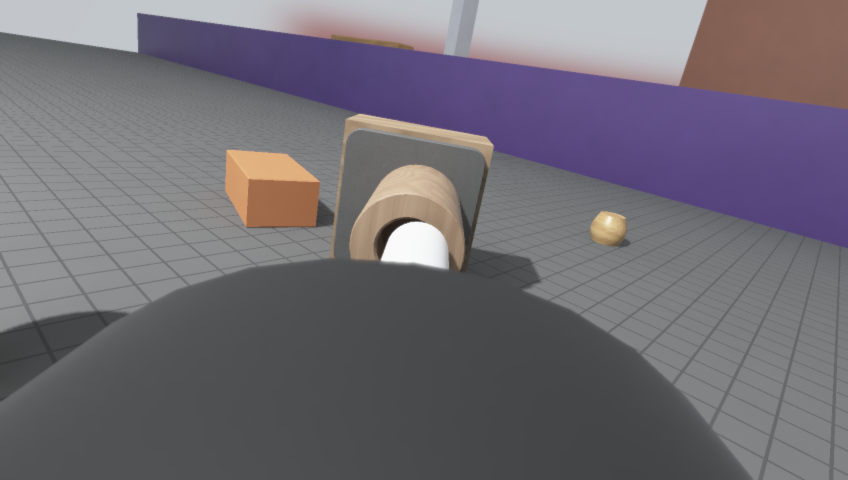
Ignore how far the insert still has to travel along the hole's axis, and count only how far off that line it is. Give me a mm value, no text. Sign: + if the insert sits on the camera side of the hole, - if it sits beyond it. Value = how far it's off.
1

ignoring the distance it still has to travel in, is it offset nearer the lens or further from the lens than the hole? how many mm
nearer the lens, 1 mm

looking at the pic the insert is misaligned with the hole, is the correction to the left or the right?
to the left
